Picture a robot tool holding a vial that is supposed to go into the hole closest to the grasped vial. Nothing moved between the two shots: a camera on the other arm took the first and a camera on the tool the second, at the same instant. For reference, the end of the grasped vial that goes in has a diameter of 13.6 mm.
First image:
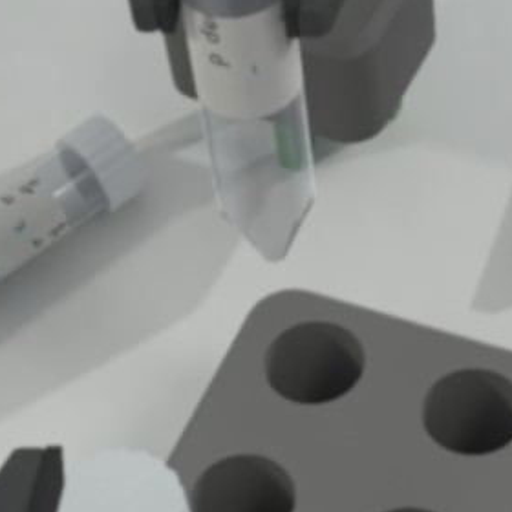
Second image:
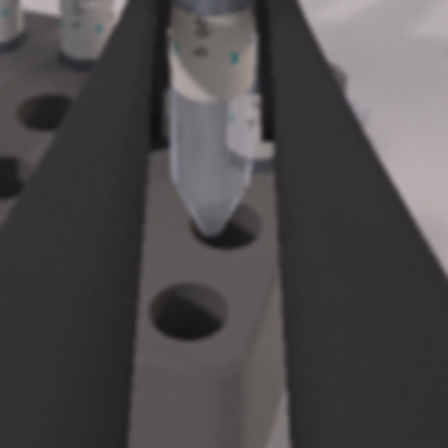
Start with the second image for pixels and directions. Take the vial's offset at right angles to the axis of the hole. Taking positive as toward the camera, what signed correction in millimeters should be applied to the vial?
-2.9 mm
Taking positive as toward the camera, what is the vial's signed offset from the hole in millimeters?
+2.9 mm
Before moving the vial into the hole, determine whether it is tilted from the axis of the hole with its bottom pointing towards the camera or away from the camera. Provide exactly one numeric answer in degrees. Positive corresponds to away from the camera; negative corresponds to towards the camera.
2
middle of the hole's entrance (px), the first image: [314, 362]
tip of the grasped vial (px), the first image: [274, 253]
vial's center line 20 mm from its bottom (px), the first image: [260, 155]
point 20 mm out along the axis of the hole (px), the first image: [301, 281]
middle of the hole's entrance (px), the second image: [188, 311]
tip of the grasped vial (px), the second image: [210, 228]
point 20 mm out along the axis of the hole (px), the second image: [189, 228]
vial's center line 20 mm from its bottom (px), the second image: [211, 141]
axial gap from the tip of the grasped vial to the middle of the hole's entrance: 22.5 mm
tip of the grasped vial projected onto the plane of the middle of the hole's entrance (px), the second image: [209, 322]
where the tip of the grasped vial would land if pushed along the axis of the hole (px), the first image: [290, 345]
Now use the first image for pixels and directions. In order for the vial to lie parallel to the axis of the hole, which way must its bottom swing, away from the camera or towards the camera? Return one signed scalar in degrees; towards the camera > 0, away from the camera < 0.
-2
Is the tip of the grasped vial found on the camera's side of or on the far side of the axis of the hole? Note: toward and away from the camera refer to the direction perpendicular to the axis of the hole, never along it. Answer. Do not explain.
far side
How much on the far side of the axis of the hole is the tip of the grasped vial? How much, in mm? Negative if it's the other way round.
3.8
